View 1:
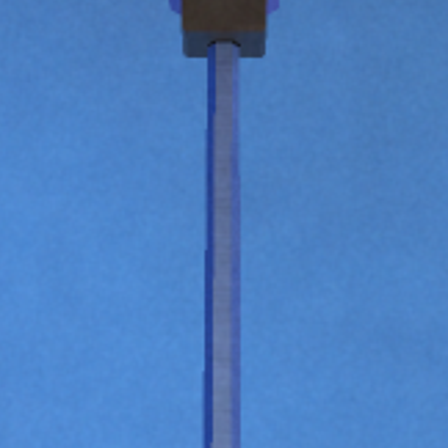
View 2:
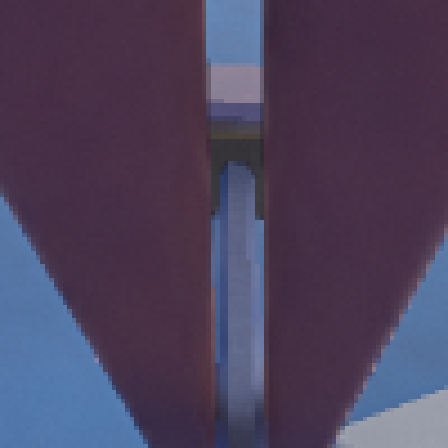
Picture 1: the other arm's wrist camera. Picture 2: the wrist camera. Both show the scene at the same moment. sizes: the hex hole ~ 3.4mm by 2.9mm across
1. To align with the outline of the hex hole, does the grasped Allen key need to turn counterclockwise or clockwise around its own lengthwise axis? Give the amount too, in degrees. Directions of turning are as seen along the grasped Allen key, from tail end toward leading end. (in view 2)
Can't tell exactly from this view: probably between 20 degrees clockwise and 11 degrees counterclockwise. A closer look or another angle would help.
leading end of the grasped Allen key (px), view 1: (223, 46)
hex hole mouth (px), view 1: (224, 45)
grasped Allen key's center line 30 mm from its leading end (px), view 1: (221, 375)
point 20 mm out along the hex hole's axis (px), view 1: (224, 255)
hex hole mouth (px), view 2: (237, 177)
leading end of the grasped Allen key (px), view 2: (236, 177)
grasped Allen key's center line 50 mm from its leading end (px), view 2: (239, 362)
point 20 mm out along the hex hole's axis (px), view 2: (239, 239)
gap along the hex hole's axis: 0.2 mm
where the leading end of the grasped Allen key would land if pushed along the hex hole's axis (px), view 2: (236, 176)
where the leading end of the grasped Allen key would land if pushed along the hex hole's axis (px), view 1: (223, 44)
